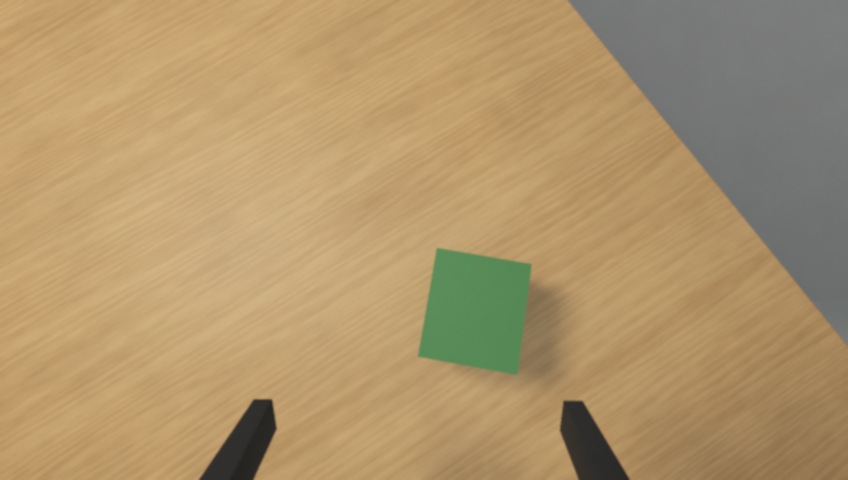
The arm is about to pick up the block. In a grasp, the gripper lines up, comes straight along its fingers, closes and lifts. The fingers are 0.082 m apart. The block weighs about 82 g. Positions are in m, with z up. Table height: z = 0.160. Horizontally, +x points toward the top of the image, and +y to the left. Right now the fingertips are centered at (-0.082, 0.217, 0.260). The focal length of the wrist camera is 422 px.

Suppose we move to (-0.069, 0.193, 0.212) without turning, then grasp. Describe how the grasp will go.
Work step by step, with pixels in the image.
Open fingertips: (379, 353) and (583, 354)
Their height above the table: 0.052 m
Way in: clear.
Between the pads: nothing. They close 0.003 m short of it.
Answer: The fingers miss it, and close on air.

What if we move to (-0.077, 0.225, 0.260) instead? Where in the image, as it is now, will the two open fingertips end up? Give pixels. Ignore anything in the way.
(249, 394) and (533, 396)

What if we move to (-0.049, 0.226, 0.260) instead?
(252, 299) and (525, 299)

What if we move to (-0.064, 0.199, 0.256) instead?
(342, 349) and (612, 349)
